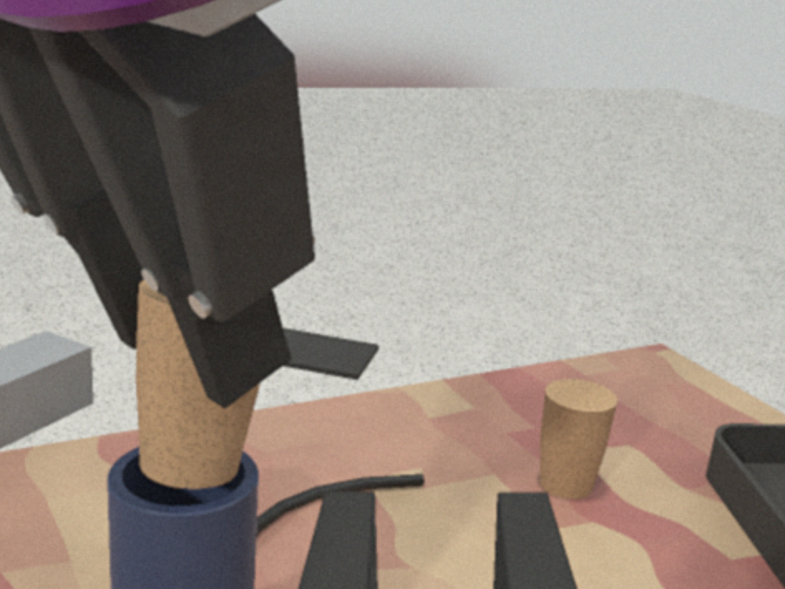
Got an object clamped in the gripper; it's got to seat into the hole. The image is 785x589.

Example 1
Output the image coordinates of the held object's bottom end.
(189, 466)
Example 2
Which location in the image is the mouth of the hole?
(184, 472)
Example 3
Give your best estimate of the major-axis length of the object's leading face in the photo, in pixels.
97
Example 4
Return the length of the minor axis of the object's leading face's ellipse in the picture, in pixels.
42
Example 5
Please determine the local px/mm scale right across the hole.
4.5
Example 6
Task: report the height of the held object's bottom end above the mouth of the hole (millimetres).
3
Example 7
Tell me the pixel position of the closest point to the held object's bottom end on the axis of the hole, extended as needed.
(184, 460)
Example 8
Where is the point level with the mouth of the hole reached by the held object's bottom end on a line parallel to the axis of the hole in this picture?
(189, 478)
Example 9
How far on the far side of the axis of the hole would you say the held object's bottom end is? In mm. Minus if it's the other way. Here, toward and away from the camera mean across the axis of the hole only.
-2
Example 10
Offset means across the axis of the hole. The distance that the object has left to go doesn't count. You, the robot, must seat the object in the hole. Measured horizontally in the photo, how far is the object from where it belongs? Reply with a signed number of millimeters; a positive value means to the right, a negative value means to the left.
+1 mm
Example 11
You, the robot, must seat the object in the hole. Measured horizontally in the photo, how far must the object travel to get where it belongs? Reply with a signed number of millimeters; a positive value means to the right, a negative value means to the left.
-1 mm
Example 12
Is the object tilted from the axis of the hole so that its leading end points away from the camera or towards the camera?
towards
